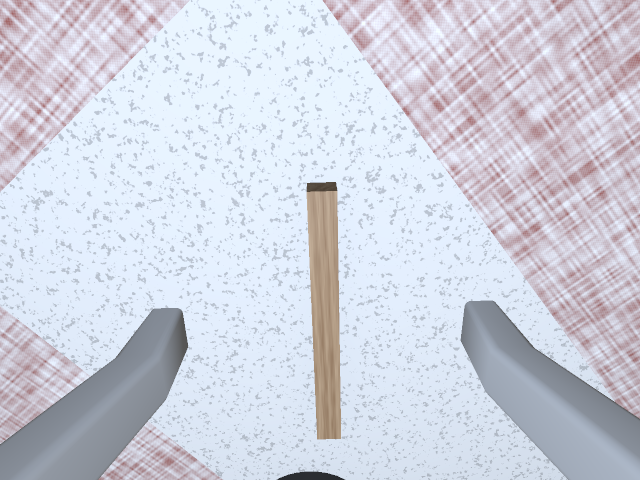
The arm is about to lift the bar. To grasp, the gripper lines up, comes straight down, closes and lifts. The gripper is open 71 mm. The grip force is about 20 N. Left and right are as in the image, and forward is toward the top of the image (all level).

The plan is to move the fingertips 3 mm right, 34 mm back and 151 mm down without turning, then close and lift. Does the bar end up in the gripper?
Yes.
